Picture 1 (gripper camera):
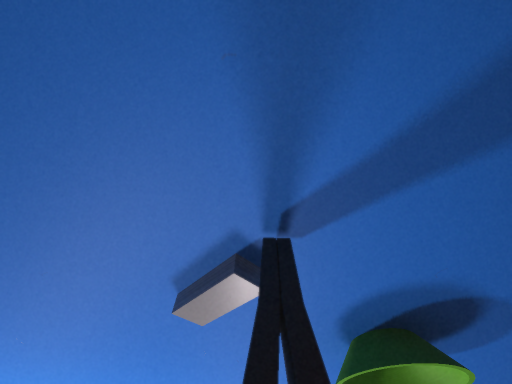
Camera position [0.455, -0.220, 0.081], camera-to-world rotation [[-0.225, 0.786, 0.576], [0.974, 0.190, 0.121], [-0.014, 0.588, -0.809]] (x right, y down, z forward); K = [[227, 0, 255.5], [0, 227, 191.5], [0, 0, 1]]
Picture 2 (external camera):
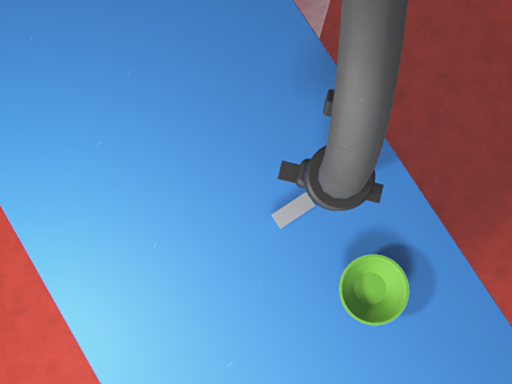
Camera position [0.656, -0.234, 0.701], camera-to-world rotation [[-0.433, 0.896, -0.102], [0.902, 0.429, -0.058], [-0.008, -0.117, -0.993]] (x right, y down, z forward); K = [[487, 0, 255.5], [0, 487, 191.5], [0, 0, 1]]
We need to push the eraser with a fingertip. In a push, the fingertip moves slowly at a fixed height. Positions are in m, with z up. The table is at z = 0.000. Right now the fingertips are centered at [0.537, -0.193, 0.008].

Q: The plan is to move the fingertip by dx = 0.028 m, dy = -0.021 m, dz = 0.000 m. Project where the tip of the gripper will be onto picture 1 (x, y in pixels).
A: [223, 274]

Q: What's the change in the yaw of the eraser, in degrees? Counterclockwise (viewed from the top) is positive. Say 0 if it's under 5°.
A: 14
